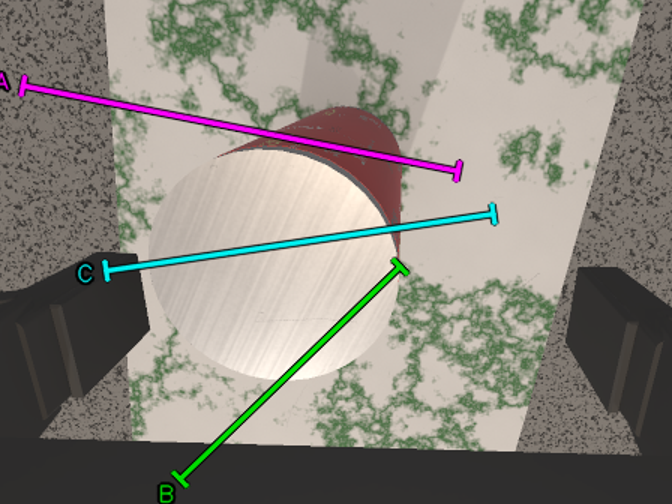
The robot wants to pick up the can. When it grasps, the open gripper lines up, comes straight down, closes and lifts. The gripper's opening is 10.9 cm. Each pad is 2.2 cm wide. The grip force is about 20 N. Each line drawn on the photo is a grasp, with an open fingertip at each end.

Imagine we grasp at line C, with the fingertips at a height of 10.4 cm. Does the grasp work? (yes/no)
yes
